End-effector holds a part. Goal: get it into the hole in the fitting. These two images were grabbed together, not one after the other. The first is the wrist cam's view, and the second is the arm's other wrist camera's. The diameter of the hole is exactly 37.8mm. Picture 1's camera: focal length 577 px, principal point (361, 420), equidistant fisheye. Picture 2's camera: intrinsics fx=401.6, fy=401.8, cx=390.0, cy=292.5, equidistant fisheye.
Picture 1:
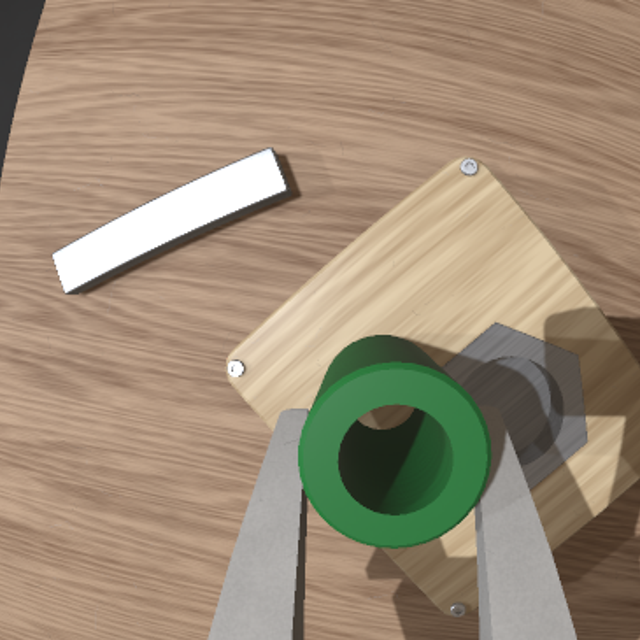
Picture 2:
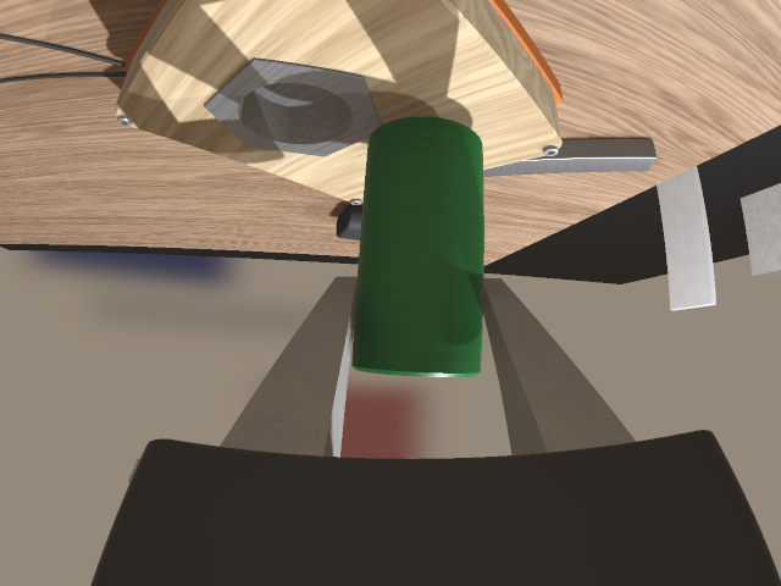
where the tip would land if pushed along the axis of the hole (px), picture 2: (425, 129)
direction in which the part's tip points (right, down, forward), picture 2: [0.06, -0.99, 0.14]
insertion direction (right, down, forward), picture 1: [0.03, -0.22, 0.98]

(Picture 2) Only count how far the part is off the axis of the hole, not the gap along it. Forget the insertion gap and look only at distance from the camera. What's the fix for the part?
Move it toward the camera.
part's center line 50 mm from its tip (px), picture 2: (419, 299)
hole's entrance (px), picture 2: (295, 117)
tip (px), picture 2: (425, 147)
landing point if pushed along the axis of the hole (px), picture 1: (382, 391)
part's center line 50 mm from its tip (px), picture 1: (390, 433)
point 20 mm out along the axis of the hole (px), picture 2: (287, 172)
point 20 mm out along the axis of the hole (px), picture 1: (524, 427)

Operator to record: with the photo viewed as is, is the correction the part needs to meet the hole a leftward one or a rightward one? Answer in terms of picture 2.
Leftward
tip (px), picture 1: (382, 394)

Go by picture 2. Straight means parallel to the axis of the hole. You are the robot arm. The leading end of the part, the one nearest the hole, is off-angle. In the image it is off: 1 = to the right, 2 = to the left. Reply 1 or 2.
1

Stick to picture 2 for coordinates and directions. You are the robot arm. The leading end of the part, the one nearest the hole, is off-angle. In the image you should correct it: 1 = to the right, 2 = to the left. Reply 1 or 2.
2
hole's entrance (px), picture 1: (510, 413)
